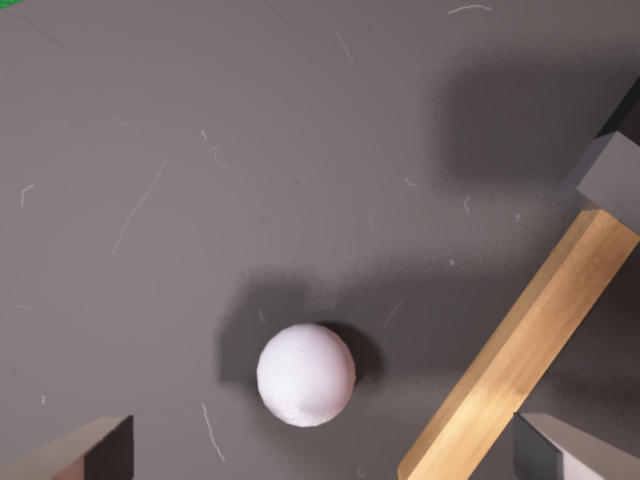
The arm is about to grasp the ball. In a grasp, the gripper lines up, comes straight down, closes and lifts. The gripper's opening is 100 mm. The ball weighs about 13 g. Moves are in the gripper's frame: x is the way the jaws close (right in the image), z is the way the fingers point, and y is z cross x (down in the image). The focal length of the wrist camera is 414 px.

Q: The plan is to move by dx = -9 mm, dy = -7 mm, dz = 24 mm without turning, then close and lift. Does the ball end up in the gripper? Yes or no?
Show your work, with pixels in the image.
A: Open fingertips: [140, 387] and [450, 384]
Their height above the table: 31 mm
Way in: clear.
The fingers overlap it by 3 mm from their tips.
They meet a corner or a slope.
That's too steep for friction to hold.
Answer: No

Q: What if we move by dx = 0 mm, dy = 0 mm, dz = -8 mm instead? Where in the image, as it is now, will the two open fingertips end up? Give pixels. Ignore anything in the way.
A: [120, 461] and [527, 458]
